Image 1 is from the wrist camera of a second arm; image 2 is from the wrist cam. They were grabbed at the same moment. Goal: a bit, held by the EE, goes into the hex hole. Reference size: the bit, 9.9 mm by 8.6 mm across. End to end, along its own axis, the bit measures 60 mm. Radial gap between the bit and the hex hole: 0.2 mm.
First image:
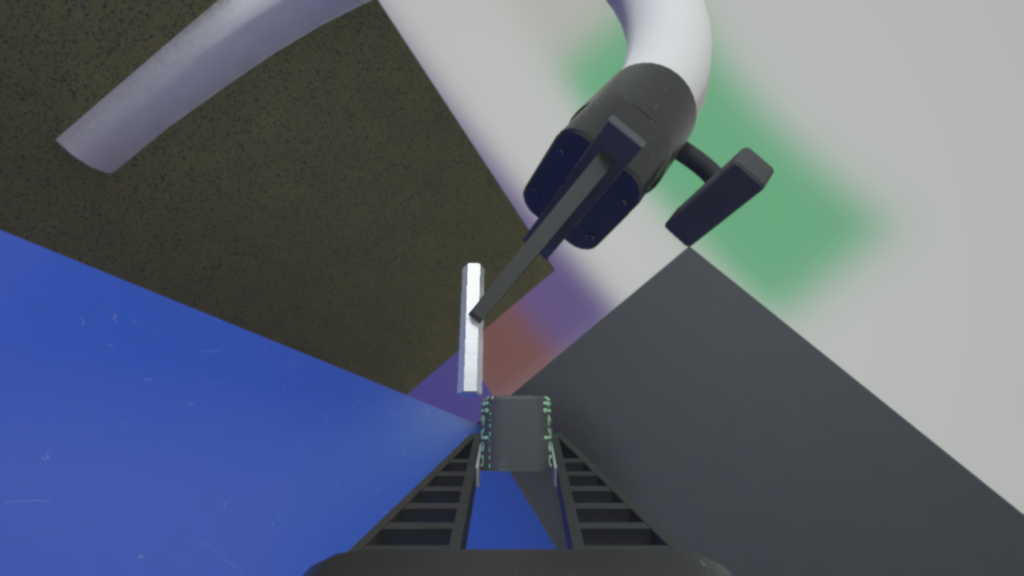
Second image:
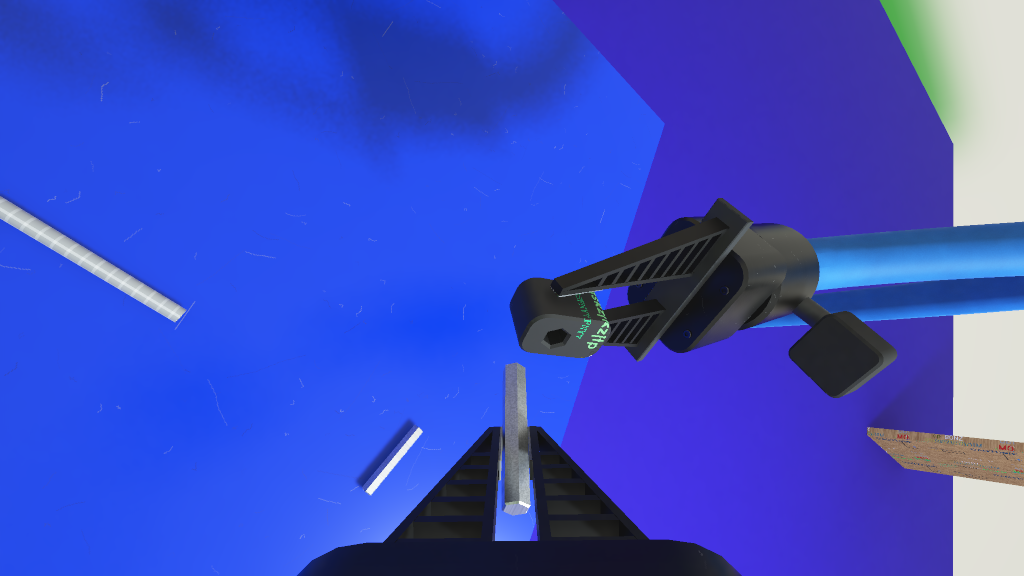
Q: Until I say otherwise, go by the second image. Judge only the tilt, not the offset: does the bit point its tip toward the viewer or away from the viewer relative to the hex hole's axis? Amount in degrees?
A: 5° away
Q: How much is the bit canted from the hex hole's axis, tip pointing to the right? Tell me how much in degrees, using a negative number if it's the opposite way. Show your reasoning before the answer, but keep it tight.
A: Tip at (514, 368)
50 mm back along its center line: (515, 481)
If it were straight, that would be at (540, 483)
The difference has a component of 23.1 px to the left
At about 2.9 px/mm, that's 23.1 / 2.9 = 8.0 mm
Its tail end leans asin(8.0 / 50) = 9° that way, so its tip points to the right
Final answer: +9
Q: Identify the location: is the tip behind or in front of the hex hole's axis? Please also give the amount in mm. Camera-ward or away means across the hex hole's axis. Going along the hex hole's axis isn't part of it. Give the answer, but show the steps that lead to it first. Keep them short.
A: The second image: tip at (514, 368), hex hole at (556, 338)
The first image: tip at (469, 395), hex hole at (514, 400)
Let g be the gap along the axis, d the offset away from the second image's camera, and s the offset to the right in the second image
s ≈ -20.4 mm
In the second image it looks 6.6 mm out along the axis: 0.78 g + 0.62 d + 0.04 s = 6.6
In the first image it looks -18.1 mm across the axis (right is positive): -0.84 d + 0.54 s = -18.1
Solving: g = 2.8 mm, d = 8.4 mm
Final answer: 8.4 mm behind
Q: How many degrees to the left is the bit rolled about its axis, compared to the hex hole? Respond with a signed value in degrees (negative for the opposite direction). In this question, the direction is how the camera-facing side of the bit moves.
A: +7
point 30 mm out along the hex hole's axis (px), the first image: (514, 322)
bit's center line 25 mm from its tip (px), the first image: (471, 337)
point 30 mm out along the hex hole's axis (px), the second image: (576, 399)
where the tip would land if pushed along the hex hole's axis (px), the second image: (512, 363)
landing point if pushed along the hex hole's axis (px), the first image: (469, 402)
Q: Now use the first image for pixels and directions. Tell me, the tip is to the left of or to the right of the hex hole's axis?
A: left
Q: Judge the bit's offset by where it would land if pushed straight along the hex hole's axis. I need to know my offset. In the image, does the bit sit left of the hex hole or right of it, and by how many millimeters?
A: Left of it, 17.4 mm
